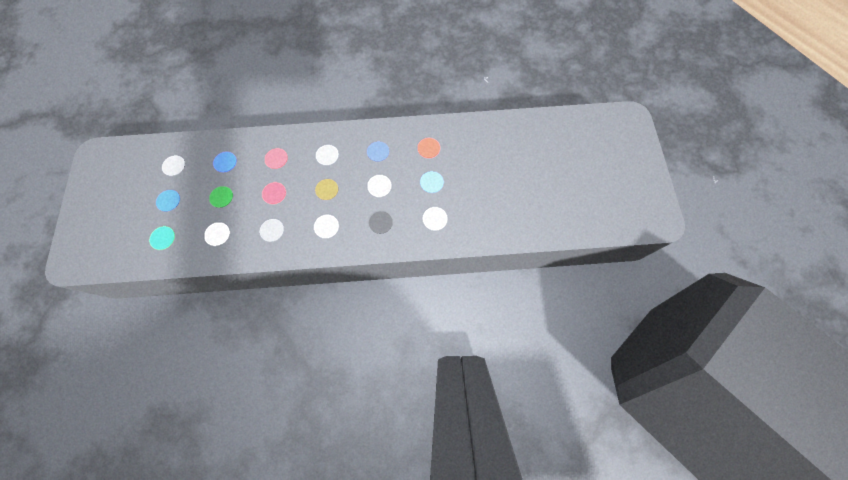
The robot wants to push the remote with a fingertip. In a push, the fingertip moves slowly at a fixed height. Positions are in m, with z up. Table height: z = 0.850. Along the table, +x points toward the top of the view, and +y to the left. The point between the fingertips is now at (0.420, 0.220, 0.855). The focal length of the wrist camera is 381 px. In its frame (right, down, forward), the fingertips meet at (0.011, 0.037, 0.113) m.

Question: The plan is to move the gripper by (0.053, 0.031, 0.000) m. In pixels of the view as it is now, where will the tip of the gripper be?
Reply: (365, 202)

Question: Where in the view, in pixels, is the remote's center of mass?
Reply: (371, 200)

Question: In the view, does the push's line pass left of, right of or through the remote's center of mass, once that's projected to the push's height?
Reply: Through it

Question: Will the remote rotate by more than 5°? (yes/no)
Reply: no
